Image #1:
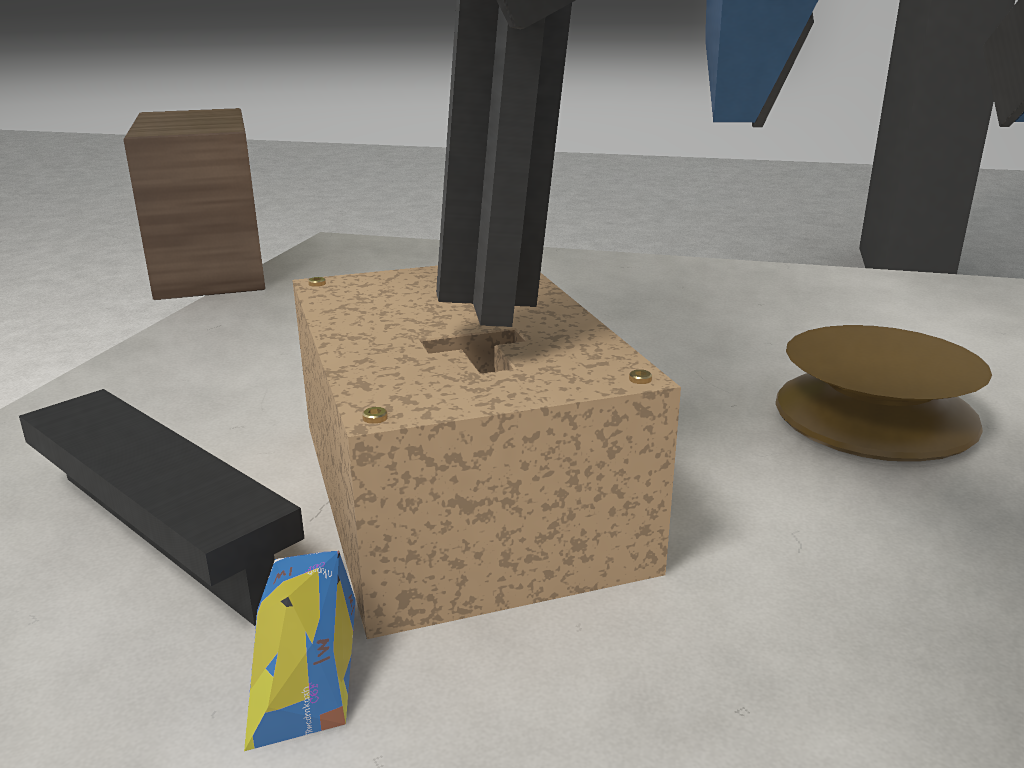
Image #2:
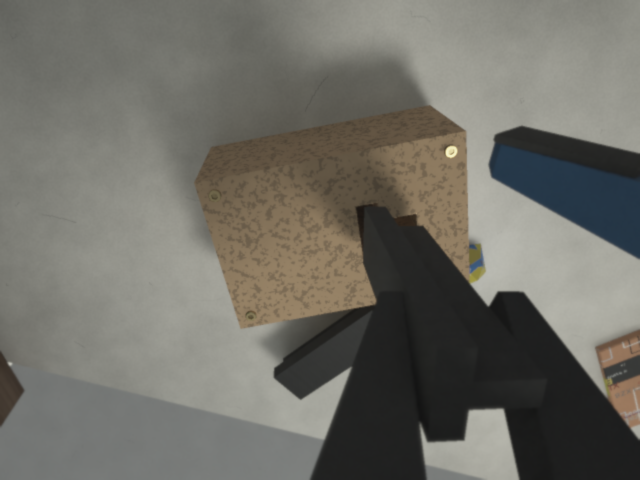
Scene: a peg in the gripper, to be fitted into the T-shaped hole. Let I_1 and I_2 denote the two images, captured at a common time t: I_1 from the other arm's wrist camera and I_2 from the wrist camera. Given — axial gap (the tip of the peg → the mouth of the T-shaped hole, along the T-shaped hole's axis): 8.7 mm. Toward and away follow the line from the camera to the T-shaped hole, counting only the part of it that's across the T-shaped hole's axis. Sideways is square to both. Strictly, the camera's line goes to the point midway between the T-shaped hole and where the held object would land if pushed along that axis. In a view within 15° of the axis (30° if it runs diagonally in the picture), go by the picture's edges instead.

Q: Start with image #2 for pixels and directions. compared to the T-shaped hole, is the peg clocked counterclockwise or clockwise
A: clockwise
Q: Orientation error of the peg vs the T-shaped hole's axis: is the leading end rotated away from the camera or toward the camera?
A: Away
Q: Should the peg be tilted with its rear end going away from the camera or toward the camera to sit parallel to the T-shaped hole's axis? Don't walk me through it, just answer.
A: Away
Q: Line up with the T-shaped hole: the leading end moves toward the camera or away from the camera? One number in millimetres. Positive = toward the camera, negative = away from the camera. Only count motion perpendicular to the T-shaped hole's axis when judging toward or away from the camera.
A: -2
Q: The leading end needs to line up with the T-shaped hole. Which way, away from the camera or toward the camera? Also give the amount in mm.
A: Away, 2 mm
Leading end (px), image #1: (489, 309)
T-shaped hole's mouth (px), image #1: (482, 351)
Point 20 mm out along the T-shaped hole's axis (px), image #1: (480, 254)
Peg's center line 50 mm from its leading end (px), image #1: (515, 37)
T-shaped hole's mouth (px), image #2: (388, 228)
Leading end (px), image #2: (393, 234)
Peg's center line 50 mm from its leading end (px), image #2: (436, 307)
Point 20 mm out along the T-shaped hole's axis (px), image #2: (401, 255)
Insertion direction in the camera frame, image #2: [-0.07, -0.47, 0.88]
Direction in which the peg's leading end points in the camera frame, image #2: [-0.06, -0.37, 0.93]
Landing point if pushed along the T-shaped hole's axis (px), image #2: (387, 223)
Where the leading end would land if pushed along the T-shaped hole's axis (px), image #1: (490, 350)
